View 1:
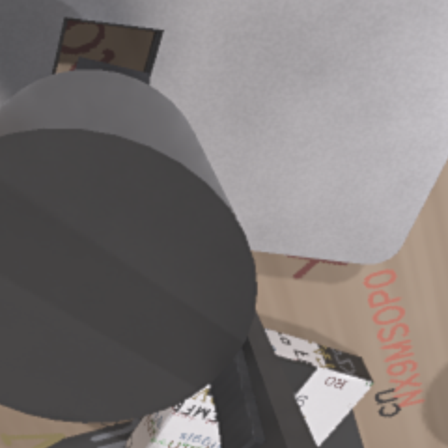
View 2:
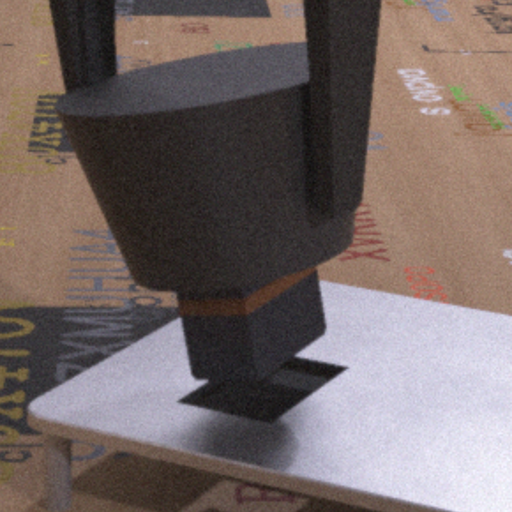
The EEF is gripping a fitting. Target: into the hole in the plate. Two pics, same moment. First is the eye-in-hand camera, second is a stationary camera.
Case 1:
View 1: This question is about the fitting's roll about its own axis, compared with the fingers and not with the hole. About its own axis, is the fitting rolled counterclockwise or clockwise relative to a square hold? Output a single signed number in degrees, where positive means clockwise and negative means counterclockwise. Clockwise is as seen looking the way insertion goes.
-13
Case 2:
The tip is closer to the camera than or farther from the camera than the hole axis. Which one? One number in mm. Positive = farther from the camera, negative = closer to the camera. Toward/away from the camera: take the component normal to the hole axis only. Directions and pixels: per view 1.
1.9
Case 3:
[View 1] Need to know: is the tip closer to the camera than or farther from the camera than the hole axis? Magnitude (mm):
1.9 mm farther
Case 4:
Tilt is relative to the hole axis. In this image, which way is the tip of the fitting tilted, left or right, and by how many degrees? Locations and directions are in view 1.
Right, 11 degrees
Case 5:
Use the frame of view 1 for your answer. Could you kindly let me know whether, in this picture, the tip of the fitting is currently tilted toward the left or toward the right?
The tip is tilted toward the right.
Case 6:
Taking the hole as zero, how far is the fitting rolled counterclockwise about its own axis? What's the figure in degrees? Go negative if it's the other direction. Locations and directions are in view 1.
-1
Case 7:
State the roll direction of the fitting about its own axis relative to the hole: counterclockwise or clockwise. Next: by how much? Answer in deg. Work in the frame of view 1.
1 deg clockwise
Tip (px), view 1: [98, 119]
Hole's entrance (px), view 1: [95, 96]
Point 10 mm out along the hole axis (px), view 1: [101, 121]
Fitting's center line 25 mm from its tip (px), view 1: [84, 191]
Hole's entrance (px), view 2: [264, 384]
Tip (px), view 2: [261, 357]
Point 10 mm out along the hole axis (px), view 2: [266, 332]
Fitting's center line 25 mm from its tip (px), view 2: [238, 224]
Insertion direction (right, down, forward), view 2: [-0.04, 0.96, 0.28]
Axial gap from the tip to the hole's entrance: 6.0 mm
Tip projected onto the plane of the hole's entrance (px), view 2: [260, 387]
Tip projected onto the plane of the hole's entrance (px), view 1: [94, 104]
